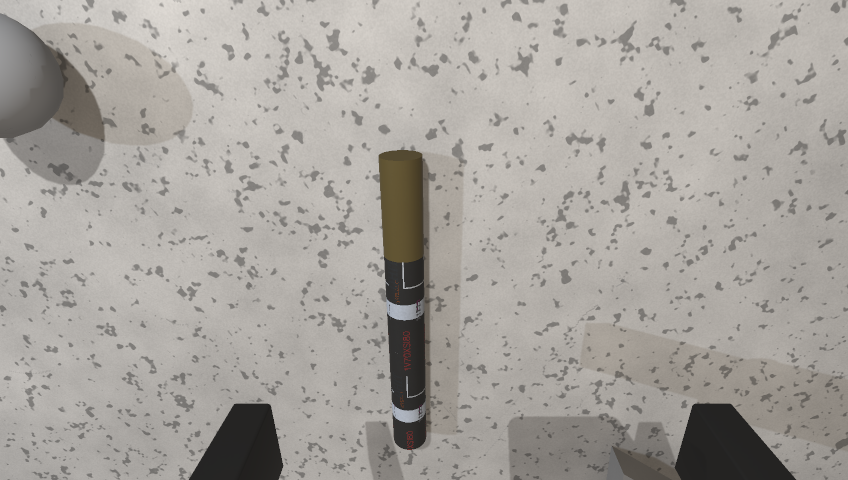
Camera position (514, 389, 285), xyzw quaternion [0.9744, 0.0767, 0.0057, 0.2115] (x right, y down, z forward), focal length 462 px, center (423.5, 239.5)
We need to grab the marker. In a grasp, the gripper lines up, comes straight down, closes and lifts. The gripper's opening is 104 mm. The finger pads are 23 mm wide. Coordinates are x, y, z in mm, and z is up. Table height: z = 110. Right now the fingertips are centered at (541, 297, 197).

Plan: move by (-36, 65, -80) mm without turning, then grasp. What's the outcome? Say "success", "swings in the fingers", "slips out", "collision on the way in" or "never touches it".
never touches it

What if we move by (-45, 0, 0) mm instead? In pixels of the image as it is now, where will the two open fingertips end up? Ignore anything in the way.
(100, 414) and (508, 414)

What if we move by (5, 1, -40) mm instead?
(328, 340) and (639, 339)
